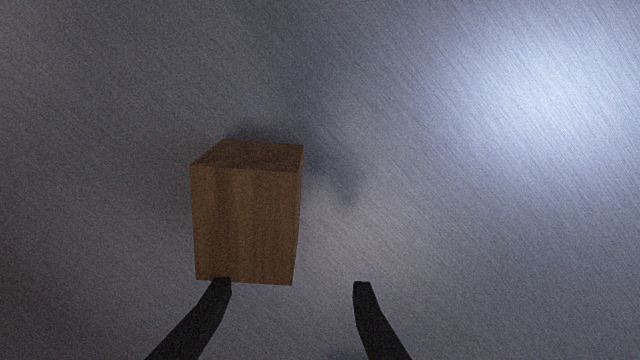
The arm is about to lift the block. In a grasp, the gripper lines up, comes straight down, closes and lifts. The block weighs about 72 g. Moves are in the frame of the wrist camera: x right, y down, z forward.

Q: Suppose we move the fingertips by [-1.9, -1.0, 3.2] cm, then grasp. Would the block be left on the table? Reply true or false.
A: true

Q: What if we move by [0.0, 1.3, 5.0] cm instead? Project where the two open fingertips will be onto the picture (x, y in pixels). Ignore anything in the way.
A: [252, 281] and [344, 284]

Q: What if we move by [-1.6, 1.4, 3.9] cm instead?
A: [220, 290] and [317, 293]

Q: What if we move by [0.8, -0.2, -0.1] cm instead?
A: [248, 282] and [370, 285]

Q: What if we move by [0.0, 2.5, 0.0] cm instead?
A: [231, 341] and [352, 345]

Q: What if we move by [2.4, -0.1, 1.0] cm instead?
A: [284, 277] and [398, 281]

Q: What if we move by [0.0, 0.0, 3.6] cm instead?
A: [248, 266] and [346, 269]
